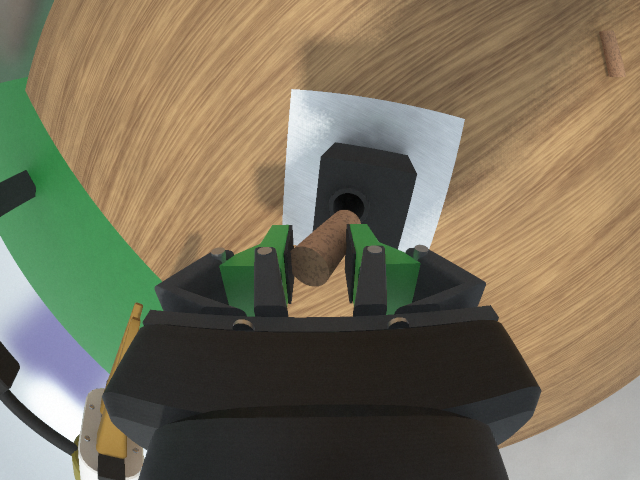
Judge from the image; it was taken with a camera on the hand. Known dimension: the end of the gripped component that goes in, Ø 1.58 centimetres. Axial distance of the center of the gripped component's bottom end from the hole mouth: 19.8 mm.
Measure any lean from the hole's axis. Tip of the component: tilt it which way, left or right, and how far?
14° to the left
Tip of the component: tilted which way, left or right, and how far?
14° to the right
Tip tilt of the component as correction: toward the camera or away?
As correction, the tip should be tilted 4° away from the camera.
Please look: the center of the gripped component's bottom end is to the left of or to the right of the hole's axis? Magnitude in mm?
1.1 mm right
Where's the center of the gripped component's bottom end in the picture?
(346, 224)
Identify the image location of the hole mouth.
(348, 208)
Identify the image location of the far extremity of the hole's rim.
(344, 221)
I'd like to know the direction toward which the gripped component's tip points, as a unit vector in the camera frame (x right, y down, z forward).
[0.44, -0.45, 0.77]
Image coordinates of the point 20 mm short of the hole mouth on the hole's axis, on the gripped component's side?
(343, 224)
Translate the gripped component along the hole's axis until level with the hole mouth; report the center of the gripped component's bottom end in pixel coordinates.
(350, 208)
